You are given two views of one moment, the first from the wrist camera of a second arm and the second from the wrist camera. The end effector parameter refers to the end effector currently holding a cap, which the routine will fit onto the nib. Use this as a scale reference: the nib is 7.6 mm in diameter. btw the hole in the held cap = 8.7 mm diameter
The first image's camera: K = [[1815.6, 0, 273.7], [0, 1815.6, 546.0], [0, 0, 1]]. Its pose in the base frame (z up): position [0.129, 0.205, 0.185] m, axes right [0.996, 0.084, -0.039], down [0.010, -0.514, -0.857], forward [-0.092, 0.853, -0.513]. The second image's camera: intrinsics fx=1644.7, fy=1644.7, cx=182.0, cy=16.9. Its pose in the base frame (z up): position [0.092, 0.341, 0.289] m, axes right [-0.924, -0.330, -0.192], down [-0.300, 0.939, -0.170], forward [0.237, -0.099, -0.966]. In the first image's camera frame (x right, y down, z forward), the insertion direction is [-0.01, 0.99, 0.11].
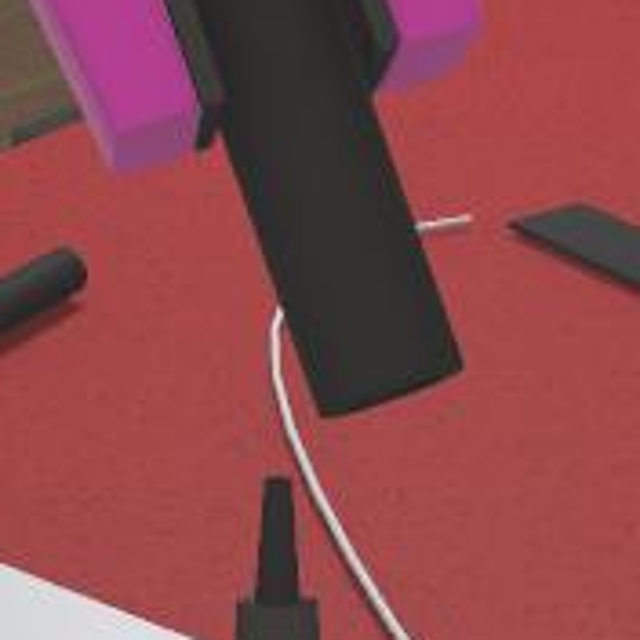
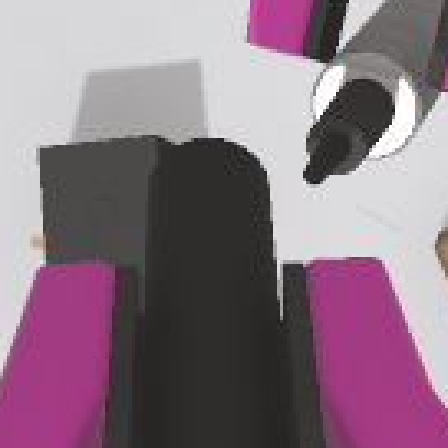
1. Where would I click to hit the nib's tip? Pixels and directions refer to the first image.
(278, 478)
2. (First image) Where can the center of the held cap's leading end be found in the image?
(392, 394)
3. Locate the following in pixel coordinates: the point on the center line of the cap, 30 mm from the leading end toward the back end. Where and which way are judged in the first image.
(273, 52)
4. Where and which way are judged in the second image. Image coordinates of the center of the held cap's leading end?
(208, 189)
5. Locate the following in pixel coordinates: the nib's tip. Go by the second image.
(313, 175)
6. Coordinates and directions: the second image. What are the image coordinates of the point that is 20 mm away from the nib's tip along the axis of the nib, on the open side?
(262, 243)
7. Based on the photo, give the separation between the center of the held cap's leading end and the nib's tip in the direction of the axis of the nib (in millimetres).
6.9 mm
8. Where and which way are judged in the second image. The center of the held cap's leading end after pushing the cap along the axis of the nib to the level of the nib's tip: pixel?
(227, 168)
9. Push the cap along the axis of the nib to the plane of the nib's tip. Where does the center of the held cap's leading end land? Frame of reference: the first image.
(391, 477)
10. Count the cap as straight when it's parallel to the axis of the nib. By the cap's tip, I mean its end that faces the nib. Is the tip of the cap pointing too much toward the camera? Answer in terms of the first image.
Yes
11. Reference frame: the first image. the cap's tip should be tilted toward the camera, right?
no
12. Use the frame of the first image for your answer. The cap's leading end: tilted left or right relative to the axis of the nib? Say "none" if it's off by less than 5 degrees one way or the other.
Right
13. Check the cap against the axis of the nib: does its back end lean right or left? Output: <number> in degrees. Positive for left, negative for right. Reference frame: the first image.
19.6
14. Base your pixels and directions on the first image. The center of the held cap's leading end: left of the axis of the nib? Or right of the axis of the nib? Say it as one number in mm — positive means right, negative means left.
9.3
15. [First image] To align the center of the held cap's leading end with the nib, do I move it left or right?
Left
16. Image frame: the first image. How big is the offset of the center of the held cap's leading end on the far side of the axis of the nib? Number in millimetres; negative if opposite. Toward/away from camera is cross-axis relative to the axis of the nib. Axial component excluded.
1.9
